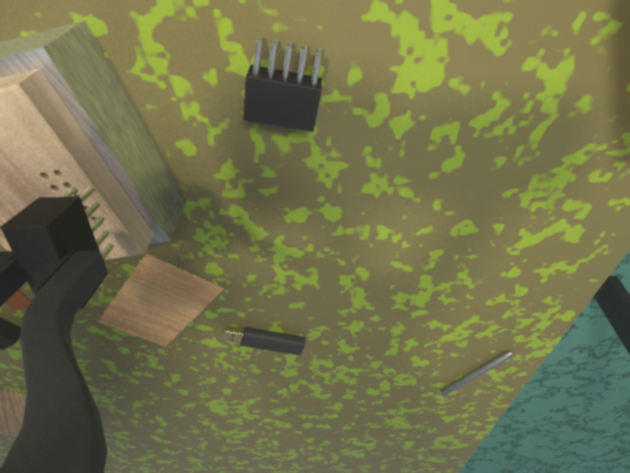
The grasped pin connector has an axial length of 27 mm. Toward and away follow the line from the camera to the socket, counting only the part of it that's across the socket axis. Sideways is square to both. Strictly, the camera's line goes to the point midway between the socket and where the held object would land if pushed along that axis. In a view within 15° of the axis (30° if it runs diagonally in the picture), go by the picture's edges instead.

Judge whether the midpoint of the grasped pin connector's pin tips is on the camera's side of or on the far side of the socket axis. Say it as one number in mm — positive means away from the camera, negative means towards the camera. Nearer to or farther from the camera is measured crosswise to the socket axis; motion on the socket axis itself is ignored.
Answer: -12.9

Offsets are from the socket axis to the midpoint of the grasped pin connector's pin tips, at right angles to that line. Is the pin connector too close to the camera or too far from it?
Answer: Too close

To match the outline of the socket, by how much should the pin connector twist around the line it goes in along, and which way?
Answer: Anticlockwise, 12°.

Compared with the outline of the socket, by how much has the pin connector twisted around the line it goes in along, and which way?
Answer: Clockwise, 12°.

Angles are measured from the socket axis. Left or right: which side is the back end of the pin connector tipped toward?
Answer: Left

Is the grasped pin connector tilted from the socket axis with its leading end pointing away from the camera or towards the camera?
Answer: Away

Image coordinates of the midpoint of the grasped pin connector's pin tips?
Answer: [93, 219]

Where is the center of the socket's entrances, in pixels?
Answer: [70, 198]

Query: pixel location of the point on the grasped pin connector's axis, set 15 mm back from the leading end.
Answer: [68, 245]

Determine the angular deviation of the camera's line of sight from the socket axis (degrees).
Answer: 49

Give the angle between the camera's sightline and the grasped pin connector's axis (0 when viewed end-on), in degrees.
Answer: 40

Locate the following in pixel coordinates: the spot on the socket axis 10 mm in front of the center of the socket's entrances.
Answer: [56, 217]

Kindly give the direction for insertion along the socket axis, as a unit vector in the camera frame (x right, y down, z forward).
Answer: [0.02, -0.69, 0.72]

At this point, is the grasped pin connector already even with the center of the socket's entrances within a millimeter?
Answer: No

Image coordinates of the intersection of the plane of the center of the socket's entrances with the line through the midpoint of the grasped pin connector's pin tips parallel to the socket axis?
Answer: [111, 192]

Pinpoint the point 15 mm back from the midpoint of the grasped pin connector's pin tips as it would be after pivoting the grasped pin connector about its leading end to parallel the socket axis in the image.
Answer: [71, 253]

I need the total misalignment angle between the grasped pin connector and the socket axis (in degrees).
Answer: 12
